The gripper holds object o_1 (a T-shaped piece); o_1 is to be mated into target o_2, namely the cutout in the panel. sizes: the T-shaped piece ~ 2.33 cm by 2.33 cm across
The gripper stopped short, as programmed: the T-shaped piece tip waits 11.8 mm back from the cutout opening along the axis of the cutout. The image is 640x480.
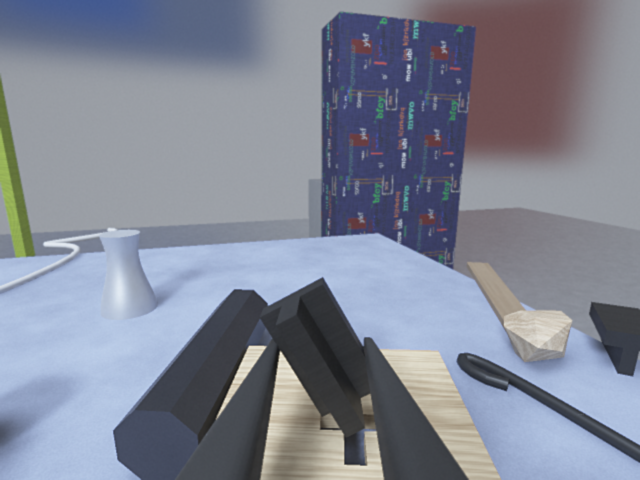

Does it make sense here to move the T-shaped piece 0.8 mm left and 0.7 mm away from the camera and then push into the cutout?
Not yet. That move goes the wrong way. Swing the T-shaped piece's upper end 29.4° right, pivoting on its tip. Twist it 2.4° clockwise, as seen from its upper end. Move the T-shaped piece 0.8 mm right and 0.7 mm away from the camera. Then guide it straight in.
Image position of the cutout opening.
(354, 437)
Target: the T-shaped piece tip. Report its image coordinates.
(352, 408)
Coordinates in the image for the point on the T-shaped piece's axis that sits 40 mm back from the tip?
(291, 308)
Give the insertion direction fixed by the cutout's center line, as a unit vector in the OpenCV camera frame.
[0.00, 0.97, 0.25]
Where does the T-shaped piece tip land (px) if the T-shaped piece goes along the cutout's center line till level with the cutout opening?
(351, 438)
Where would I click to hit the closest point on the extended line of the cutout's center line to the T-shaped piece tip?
(355, 407)
